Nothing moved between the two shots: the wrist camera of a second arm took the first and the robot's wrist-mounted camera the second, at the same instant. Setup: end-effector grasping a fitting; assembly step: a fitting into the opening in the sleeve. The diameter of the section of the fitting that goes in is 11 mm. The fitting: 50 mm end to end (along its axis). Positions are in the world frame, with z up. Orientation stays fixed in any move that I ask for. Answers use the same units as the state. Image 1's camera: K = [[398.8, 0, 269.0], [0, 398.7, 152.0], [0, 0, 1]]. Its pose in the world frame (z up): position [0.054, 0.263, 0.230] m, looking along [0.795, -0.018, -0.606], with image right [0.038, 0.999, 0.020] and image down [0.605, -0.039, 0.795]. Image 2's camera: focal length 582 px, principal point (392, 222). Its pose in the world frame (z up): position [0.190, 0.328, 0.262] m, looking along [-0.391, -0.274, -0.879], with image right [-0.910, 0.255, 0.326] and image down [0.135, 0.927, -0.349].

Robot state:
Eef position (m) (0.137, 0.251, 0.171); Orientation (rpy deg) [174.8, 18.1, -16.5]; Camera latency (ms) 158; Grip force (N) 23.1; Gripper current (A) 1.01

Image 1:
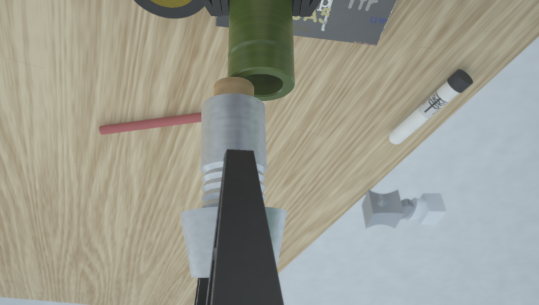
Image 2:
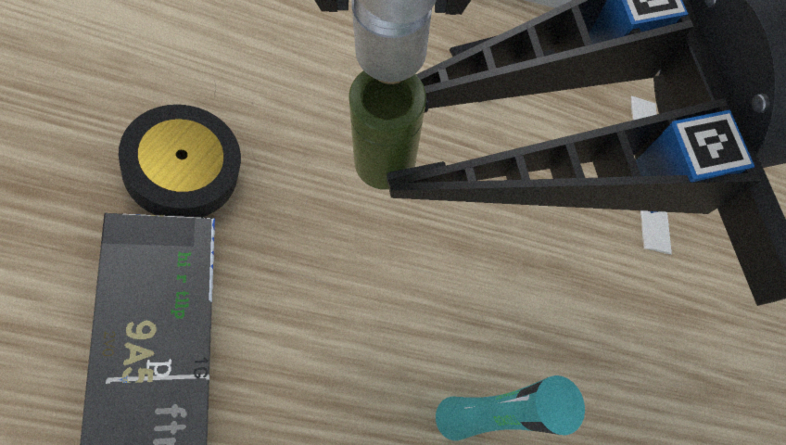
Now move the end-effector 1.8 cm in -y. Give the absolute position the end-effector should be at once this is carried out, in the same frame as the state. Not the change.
(0.137, 0.233, 0.171)
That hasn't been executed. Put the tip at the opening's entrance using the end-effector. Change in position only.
(0.002, 0.007, -0.002)
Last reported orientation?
[174.8, 18.1, -16.5]
